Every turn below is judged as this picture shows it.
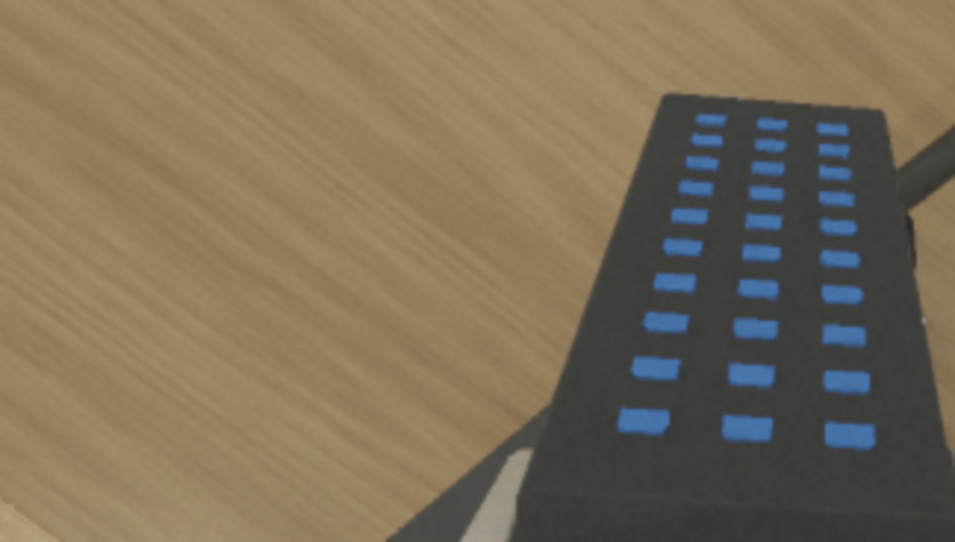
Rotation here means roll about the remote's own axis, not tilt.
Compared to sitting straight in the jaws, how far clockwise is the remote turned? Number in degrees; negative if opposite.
5
